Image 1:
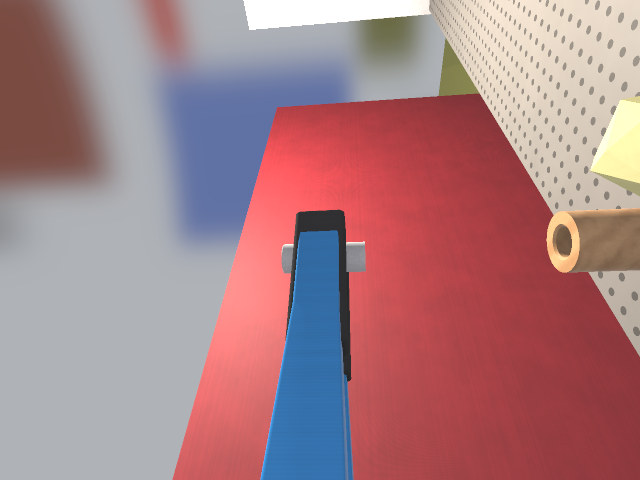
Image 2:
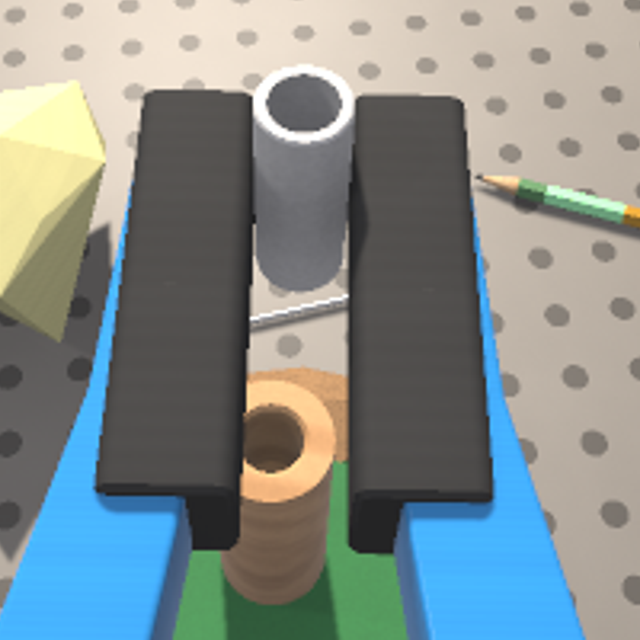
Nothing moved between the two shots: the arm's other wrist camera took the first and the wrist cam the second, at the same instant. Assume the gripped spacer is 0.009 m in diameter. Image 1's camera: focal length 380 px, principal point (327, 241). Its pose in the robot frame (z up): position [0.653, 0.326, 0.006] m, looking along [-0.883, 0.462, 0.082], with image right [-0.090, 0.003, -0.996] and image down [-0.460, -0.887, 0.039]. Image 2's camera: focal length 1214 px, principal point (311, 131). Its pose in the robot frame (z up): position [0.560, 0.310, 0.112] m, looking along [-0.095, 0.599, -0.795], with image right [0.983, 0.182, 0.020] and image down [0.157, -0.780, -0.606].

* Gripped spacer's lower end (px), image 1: (365, 256)
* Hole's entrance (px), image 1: (561, 241)
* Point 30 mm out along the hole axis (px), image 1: (460, 245)
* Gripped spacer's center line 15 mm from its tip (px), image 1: (315, 258)
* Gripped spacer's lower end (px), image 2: (299, 254)
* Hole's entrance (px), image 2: (271, 439)
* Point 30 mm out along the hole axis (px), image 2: (269, 342)
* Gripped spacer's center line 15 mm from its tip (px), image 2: (302, 168)
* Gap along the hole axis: 59.7 mm
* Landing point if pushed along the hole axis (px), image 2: (294, 474)
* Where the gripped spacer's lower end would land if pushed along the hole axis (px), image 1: (573, 249)
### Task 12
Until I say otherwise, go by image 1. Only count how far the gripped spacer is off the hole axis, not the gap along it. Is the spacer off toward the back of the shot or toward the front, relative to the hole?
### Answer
Toward the front
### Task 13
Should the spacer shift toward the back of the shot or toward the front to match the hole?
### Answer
Toward the back
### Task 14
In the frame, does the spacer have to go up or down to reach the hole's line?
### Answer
It has to go up in the frame.
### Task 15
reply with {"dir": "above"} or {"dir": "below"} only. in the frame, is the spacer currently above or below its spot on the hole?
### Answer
{"dir": "below"}
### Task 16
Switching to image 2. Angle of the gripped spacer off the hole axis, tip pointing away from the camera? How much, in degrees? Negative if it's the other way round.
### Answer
0
